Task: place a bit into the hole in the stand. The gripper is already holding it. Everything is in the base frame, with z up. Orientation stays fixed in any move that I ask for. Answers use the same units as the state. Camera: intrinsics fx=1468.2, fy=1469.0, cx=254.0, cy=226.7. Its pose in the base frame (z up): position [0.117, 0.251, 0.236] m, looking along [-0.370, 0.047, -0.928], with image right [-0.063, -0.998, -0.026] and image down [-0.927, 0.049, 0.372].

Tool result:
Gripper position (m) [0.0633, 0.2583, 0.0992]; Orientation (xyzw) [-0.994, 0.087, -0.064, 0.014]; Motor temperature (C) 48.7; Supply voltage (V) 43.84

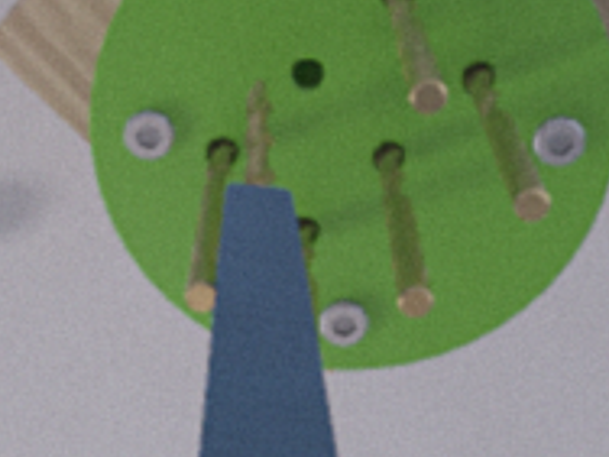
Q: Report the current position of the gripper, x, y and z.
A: [0.0633, 0.2583, 0.0992]
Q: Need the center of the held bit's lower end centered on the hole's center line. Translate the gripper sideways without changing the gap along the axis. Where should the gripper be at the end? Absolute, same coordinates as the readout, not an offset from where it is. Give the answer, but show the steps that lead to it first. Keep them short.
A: Now at [0.0633, 0.2583, 0.0992]
Move by [-0.0007, -0.0057, 0.0000]
x: 0.0633 - 0.0007 = 0.0626
y: 0.2583 - 0.0057 = 0.2526
z: 0.0992 + 0.0000 = 0.0992
Answer: [0.0626, 0.2526, 0.0992]
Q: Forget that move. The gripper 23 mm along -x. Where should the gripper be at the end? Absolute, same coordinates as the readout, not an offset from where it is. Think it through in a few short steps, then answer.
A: Now at [0.0633, 0.2583, 0.0992]
Move by [-0.0230, 0.0000, 0.0000]
x: 0.0633 - 0.0230 = 0.0403
y: 0.2583 + 0.0000 = 0.2583
z: 0.0992 + 0.0000 = 0.0992
Answer: [0.0403, 0.2583, 0.0992]
